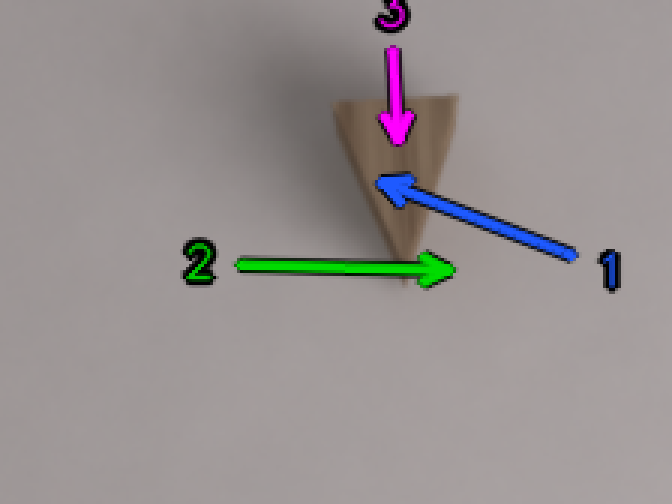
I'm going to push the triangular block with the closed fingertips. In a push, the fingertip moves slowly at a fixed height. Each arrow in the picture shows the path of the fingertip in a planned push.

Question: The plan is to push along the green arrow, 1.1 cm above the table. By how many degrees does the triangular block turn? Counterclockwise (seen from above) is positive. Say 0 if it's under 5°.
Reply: 36

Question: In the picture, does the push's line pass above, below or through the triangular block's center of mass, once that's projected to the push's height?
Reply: Below it

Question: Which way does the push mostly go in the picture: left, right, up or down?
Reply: right

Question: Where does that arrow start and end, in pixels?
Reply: From (240, 264) to (448, 270)
